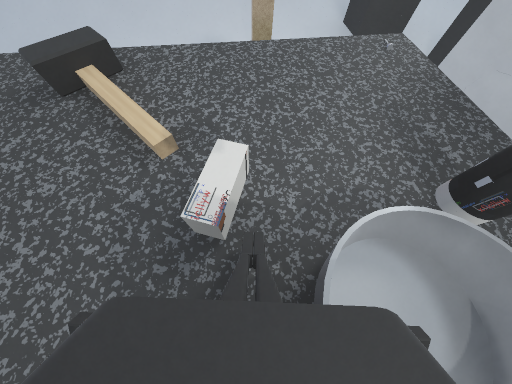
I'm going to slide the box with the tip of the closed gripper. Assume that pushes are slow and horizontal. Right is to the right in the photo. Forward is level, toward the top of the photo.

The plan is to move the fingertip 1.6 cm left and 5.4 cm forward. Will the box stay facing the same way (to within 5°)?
No.

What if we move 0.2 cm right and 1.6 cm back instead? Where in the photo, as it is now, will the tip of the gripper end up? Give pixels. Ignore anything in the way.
(256, 257)

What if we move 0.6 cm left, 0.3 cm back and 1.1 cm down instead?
(246, 244)

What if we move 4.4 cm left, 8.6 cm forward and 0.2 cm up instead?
(211, 153)

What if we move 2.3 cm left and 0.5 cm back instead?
(225, 244)

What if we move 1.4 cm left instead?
(237, 237)
